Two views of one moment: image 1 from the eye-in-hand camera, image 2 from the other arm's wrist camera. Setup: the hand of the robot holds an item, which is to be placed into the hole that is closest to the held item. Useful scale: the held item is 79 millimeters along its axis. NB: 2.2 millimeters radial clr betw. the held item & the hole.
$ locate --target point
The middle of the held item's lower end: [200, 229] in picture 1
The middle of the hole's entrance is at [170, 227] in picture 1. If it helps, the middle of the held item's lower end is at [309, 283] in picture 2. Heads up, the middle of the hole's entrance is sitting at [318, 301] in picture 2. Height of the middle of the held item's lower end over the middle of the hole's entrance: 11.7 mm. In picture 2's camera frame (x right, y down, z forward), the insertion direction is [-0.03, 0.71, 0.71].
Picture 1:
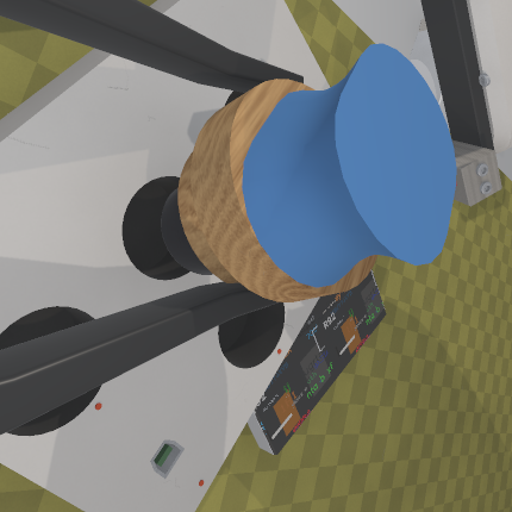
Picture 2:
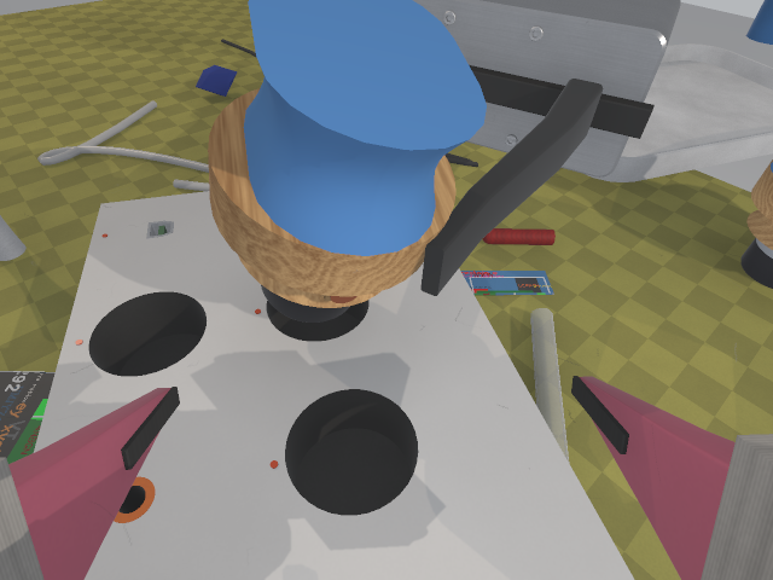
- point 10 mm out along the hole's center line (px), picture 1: [187, 229]
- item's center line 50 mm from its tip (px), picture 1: [312, 183]
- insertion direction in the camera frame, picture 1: [-0.73, 0.00, 0.68]
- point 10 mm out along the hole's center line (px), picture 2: [316, 280]
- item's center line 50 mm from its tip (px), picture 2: [339, 163]
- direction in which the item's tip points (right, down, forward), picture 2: [-0.27, 0.56, 0.78]
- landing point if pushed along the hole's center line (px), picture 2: [312, 308]
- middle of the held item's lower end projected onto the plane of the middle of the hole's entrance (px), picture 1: [179, 227]
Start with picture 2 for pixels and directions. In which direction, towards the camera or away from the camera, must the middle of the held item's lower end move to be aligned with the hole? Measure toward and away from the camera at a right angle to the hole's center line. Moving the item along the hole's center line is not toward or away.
away
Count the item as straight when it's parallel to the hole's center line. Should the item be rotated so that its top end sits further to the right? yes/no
no
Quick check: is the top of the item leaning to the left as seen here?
No.
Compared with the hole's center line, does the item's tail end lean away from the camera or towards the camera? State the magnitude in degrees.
towards, 12 deg
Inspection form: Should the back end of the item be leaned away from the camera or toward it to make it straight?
The back end should be leaned 12° away from the camera.
